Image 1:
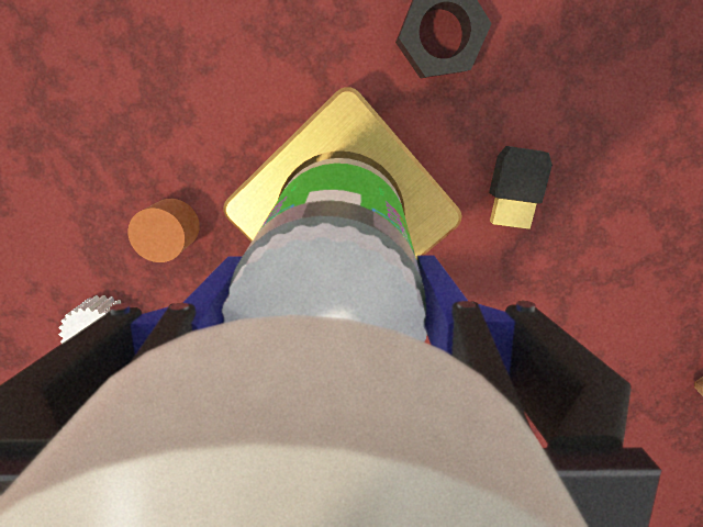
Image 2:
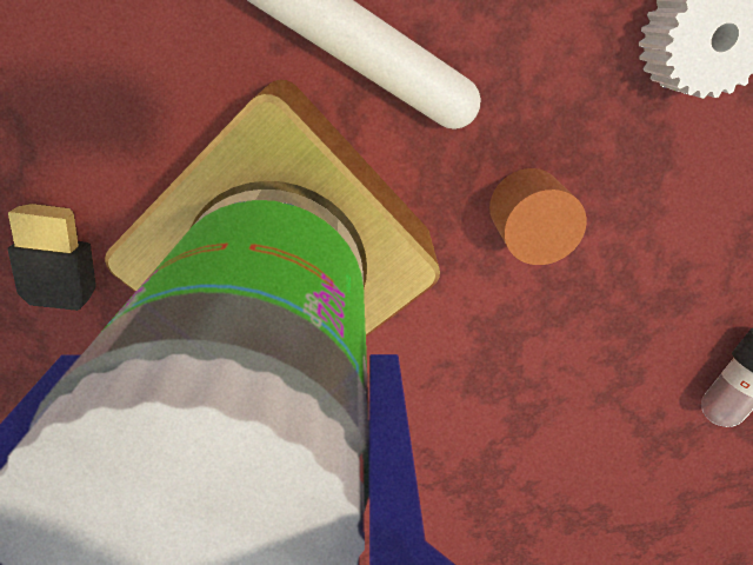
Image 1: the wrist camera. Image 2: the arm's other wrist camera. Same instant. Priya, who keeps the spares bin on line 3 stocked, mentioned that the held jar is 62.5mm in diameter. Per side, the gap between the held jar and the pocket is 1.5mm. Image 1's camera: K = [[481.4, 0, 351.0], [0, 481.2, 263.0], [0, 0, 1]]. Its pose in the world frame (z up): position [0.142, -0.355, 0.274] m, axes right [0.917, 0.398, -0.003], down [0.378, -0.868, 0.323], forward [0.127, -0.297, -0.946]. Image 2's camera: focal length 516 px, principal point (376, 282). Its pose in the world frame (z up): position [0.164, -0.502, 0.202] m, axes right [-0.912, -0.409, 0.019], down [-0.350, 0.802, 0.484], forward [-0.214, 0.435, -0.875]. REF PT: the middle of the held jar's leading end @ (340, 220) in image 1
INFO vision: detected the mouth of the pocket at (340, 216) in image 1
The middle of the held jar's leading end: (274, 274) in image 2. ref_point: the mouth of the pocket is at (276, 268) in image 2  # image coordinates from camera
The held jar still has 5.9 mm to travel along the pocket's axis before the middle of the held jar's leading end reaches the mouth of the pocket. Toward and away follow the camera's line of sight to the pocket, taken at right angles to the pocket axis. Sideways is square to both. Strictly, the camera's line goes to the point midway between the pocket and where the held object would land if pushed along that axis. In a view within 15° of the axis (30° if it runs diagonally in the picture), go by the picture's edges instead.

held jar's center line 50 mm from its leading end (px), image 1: (334, 258)
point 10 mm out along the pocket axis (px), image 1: (340, 221)
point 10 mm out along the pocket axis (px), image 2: (272, 281)
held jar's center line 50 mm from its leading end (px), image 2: (248, 352)
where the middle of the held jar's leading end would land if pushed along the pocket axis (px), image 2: (276, 267)
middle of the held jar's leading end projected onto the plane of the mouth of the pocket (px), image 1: (340, 217)

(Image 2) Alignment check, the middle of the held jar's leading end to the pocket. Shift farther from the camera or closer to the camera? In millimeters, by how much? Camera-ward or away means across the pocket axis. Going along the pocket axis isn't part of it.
farther, 0.5 mm

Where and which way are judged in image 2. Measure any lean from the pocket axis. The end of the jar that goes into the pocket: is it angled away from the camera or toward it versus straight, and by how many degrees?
Away from the camera, 4°
